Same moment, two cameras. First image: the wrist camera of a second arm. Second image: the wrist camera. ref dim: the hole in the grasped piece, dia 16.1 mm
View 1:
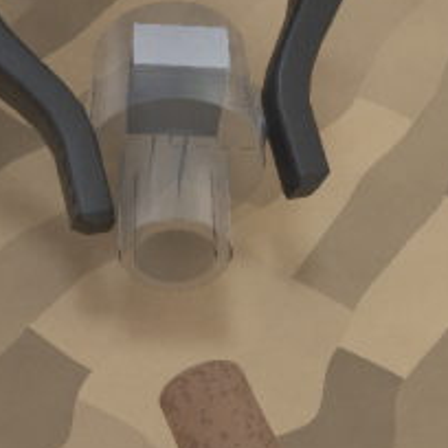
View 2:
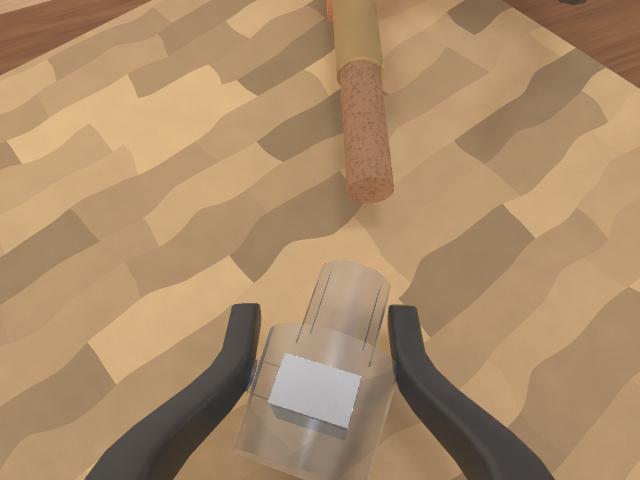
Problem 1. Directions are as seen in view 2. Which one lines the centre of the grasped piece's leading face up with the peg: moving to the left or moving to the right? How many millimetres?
right, 7.0 mm

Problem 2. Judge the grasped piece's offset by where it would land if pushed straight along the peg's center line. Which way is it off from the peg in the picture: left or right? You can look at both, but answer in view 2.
Left

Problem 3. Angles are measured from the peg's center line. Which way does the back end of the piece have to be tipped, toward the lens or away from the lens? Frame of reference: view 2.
Away from the lens

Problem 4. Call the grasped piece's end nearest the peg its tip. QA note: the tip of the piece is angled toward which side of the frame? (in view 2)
Right

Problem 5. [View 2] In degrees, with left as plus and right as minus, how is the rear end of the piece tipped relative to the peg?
+18°
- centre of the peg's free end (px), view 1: (201, 388)
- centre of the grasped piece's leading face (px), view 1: (175, 256)
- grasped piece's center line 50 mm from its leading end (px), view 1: (170, 82)
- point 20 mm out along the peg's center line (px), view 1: (162, 305)
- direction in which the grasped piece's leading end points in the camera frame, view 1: [-0.03, 0.79, -0.61]
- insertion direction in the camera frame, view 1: [0.30, 0.74, -0.61]
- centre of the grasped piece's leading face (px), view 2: (355, 279)
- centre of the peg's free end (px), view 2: (370, 191)
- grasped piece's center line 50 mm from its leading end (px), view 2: (304, 447)
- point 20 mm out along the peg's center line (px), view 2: (375, 244)
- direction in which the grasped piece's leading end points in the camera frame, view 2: [0.30, -0.83, 0.48]
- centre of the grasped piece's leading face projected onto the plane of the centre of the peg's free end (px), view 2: (349, 192)
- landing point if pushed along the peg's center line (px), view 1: (236, 382)
